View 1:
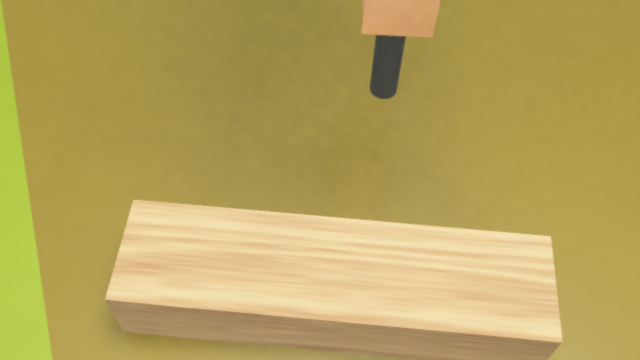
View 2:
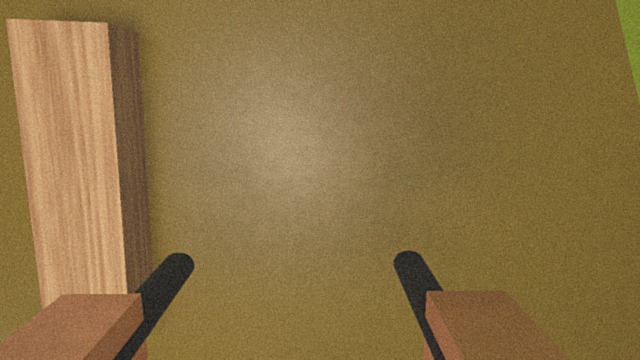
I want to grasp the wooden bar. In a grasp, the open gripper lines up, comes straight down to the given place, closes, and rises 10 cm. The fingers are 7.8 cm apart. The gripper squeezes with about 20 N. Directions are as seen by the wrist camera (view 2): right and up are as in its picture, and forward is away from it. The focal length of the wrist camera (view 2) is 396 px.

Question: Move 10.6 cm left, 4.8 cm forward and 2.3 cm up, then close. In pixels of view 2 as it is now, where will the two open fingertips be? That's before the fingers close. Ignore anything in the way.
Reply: (21, 199) and (171, 198)

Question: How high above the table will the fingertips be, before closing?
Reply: 1.1 cm

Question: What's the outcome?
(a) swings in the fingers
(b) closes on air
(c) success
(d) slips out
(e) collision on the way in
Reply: c

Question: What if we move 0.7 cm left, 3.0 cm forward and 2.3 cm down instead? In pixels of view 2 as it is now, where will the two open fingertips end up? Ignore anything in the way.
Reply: (201, 296) and (366, 295)

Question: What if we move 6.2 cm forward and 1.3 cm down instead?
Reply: (231, 263) and (371, 262)

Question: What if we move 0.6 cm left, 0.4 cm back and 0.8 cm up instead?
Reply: (176, 243) and (378, 241)

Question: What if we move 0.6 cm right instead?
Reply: (210, 262) and (407, 261)

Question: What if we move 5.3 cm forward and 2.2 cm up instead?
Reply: (227, 200) and (374, 199)

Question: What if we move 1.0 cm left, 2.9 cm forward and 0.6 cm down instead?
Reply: (193, 263) and (360, 262)
